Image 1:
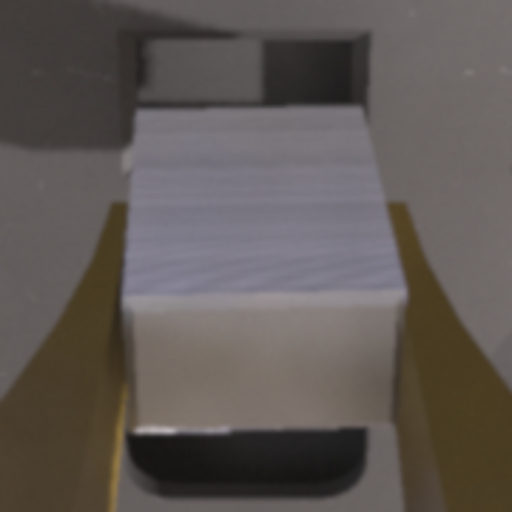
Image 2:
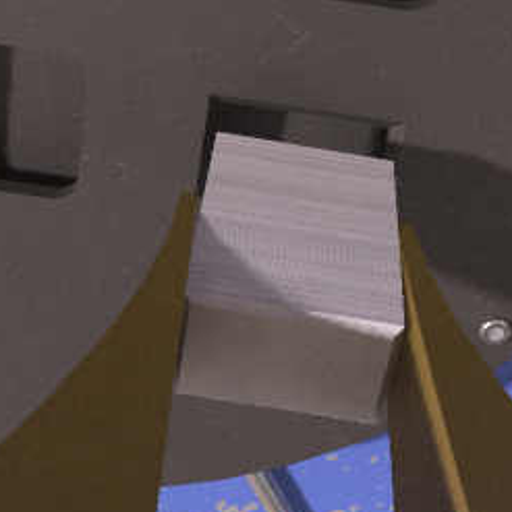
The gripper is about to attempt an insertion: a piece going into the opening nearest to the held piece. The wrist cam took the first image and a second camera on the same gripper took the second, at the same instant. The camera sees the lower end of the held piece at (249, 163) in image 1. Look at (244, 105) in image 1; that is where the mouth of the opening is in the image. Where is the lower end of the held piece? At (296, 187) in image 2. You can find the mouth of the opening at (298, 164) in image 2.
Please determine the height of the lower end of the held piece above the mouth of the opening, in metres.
0.0110
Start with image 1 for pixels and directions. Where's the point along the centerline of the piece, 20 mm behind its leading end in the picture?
(256, 251)
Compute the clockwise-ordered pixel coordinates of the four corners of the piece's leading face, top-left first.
(145, 113), (352, 110), (349, 211), (149, 215)
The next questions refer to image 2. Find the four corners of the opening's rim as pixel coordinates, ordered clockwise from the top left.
(221, 106), (392, 132), (370, 218), (207, 195)
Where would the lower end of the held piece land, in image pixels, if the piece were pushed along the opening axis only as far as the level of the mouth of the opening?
(296, 151)
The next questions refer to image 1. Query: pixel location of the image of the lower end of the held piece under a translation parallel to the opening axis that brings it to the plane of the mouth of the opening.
(249, 121)
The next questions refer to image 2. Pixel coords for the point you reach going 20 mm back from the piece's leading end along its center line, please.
(290, 264)
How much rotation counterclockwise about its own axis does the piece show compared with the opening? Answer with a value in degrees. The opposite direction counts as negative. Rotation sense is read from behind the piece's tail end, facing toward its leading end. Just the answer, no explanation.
0
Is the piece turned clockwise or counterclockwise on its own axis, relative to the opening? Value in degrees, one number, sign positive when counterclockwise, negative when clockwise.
0
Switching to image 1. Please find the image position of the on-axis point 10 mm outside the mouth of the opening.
(243, 142)
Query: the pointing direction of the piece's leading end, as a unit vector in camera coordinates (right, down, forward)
[-0.04, -0.44, 0.90]
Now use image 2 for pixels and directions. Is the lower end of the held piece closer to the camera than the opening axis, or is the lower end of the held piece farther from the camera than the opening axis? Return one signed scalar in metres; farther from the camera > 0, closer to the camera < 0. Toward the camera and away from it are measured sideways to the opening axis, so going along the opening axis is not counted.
-0.0024
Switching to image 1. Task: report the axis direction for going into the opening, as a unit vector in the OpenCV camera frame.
[0.00, -0.45, 0.89]
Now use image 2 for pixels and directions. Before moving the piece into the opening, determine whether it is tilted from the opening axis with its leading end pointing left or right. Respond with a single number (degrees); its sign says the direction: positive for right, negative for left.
2
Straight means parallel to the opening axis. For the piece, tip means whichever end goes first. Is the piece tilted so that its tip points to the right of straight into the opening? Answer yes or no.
yes
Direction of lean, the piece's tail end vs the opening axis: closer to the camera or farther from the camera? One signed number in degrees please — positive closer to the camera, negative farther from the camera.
0
